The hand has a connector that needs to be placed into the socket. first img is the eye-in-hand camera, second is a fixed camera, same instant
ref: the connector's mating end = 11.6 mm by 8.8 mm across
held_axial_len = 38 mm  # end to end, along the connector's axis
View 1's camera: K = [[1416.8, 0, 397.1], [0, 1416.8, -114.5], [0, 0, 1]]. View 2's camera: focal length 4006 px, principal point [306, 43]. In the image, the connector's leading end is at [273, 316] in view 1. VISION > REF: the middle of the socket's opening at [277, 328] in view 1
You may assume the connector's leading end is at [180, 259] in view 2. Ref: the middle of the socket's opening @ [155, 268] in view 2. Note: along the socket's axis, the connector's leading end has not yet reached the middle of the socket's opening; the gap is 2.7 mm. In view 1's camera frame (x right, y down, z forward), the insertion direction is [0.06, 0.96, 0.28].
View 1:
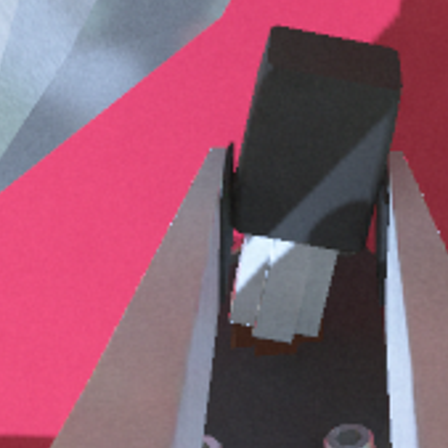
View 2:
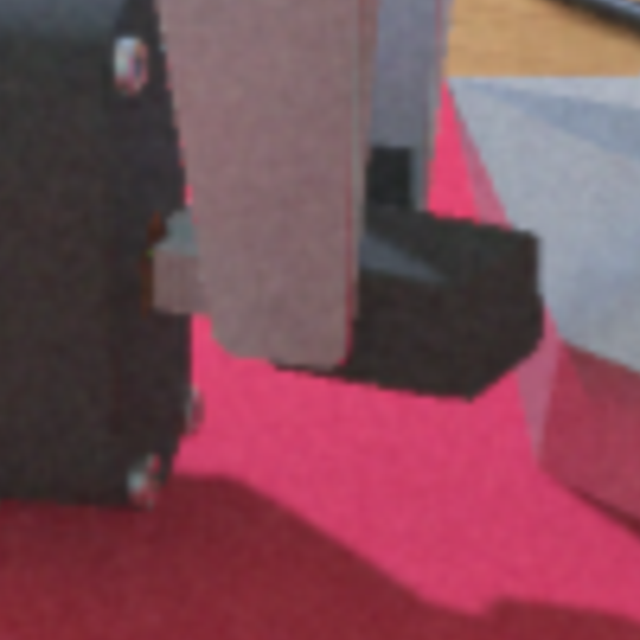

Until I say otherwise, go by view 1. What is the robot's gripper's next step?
Tilt the connector's rear end 16.1 degrees left and 2.4 degrees farther from the camera, pivoting on its tip. Shift the connector 0.1 cm farther from the camera. Then push it straight in.
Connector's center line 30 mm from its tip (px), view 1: [321, 113]
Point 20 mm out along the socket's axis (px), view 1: [265, 194]
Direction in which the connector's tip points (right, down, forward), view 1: [-0.23, 0.93, 0.28]
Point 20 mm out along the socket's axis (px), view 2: [341, 281]
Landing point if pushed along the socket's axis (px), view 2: [156, 258]
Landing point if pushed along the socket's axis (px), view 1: [275, 333]
